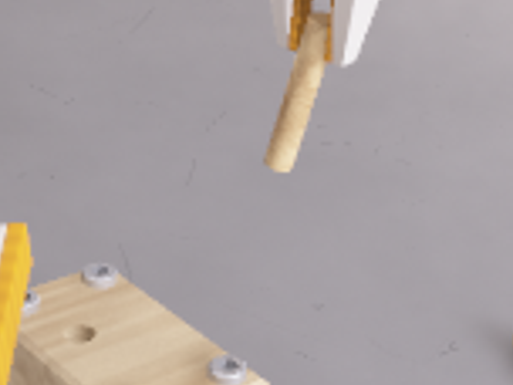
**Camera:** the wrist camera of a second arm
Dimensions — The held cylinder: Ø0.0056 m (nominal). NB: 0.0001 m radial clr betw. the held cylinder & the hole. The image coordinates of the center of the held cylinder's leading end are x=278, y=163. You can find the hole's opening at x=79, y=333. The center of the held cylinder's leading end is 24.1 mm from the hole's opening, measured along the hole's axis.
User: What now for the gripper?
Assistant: Tilt the held cylinder's back end 9° left and 7° farther from the camera, pivoting on its tip. Shift the held cylinder 34.4 mm left and 26.2 mm closer to the camera. Then push it straight in.
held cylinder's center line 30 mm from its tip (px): x=321, y=27
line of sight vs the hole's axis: 57°
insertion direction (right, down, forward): [-0.10, 0.90, 0.42]
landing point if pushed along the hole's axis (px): x=266, y=272
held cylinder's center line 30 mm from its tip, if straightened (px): x=293, y=15
